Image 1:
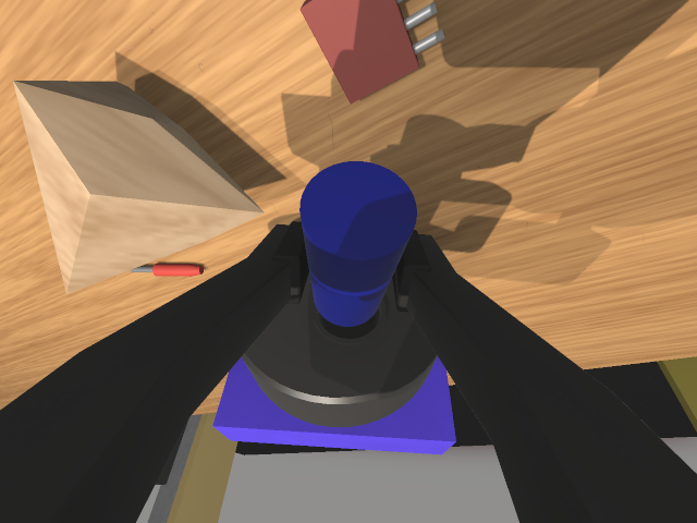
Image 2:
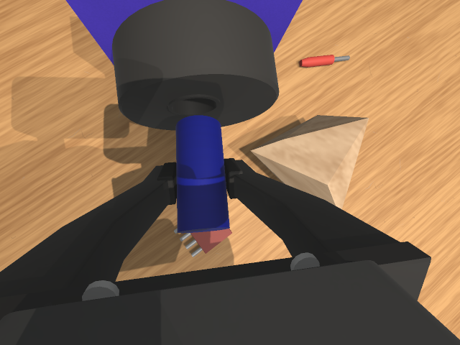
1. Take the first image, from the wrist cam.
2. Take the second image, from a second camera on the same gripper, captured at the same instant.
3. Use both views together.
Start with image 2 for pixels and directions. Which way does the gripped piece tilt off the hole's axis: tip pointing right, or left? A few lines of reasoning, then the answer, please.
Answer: Tip at [198, 127]
50 mm back along its center line: [203, 214]
If it were straight, that would be at [209, 214]
The difference has a component of 6.0 px left
At about 1.87 px/mm, that's 6.0 / 1.87 = 3.2 mm
Its rear end leans asin(3.2 / 50) = 4° that way, so its tip points right
Final answer: right
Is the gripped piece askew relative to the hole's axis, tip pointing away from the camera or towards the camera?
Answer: away
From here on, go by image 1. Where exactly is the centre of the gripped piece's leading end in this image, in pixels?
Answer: [347, 293]
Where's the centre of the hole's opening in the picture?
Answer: [349, 309]
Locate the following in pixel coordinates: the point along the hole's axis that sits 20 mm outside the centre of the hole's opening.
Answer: [349, 280]
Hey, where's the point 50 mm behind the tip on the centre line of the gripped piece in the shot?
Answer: [356, 225]
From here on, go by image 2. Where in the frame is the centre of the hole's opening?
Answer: [194, 107]
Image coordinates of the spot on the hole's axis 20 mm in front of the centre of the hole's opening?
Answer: [199, 140]
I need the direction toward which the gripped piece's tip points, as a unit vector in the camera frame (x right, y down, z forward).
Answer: [-0.09, -0.95, 0.31]
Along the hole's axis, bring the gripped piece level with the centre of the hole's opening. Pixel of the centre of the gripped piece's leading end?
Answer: [196, 106]
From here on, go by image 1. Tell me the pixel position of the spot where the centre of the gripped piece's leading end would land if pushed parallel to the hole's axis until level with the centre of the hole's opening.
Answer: [347, 310]
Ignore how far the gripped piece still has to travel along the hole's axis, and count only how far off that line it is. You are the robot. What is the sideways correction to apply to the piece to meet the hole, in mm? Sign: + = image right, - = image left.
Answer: +0.8 mm
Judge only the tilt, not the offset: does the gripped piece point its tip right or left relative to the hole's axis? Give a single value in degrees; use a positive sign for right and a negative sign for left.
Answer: -3
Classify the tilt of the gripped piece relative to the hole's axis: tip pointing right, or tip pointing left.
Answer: left
